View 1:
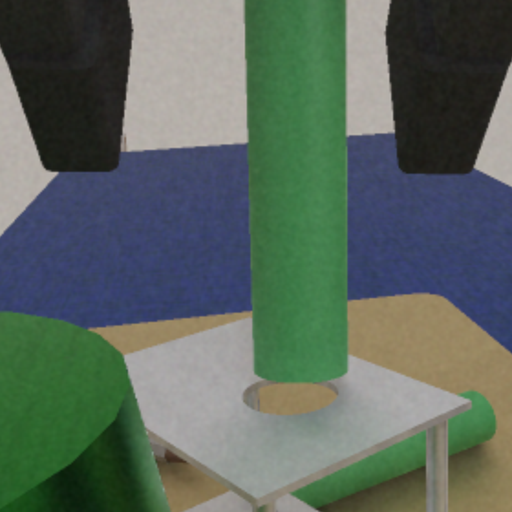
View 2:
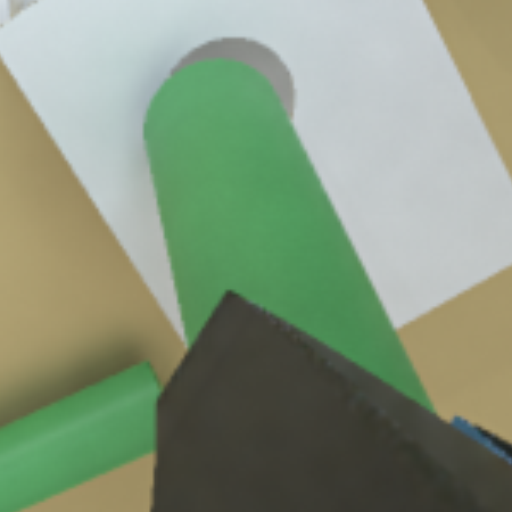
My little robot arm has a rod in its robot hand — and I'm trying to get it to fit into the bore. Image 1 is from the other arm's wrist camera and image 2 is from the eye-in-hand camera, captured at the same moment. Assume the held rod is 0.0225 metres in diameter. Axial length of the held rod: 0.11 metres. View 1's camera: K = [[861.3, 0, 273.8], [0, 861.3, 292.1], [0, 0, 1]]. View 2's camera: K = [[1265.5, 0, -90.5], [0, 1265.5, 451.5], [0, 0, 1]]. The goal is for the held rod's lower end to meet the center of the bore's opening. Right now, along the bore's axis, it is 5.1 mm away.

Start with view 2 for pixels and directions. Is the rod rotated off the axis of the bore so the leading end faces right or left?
right
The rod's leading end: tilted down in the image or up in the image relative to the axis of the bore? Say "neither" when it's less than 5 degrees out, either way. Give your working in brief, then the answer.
Leading end at (212, 126)
50 mm back along its center line: (256, 255)
If it were straight, that would be at (279, 213)
The difference has a component of 43.0 px down in the image
At about 7.39 px/mm, that's 43.0 / 7.39 = 5.8 mm
Its rear end leans asin(5.8 / 50) = 7° that way, so its leading end points up in the image
So: up
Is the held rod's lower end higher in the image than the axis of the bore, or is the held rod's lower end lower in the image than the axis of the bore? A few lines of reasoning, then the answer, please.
Leading end at (212, 126), bore at (226, 107)
Gap along the axis ≈ 5.1 mm
Pushed straight in, it lands at (206, 119)
Its miss has a component of 12.4 px down in the image
Scale that way ≈ 6.02 px/mm
Offset = 12.4 / 6.02 = 2.1 mm
So: lower
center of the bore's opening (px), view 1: (289, 393)
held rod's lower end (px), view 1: (300, 369)
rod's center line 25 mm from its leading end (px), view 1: (299, 266)
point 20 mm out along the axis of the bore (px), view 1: (285, 314)
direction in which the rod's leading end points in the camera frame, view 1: [0.02, 0.98, 0.18]
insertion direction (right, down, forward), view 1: [0.06, 0.95, 0.30]
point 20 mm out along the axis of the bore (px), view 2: (250, 135)
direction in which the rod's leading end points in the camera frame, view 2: [0.08, -0.56, 0.83]
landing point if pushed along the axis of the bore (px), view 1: (301, 389)
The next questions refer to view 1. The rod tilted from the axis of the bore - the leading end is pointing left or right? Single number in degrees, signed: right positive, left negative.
-2
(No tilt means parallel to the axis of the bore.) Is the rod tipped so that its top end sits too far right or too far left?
right
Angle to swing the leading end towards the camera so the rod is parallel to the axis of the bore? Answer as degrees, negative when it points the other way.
-7
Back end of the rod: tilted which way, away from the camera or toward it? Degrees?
Away from the camera, 7°
